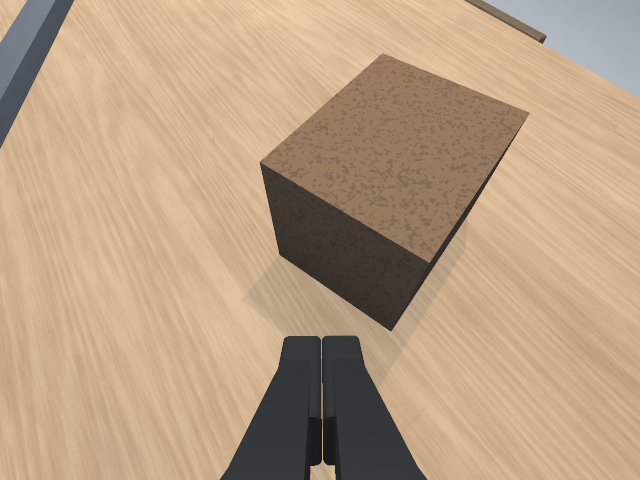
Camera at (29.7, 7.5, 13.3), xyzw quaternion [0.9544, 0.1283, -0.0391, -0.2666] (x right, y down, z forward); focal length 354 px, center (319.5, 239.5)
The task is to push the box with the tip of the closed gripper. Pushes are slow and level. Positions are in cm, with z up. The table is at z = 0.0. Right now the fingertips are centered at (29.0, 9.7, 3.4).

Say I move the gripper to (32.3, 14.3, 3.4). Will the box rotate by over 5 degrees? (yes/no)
yes

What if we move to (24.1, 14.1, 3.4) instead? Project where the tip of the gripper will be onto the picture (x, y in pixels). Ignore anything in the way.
(219, 193)

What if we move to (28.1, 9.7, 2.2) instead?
(292, 356)

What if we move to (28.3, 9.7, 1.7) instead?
(298, 361)
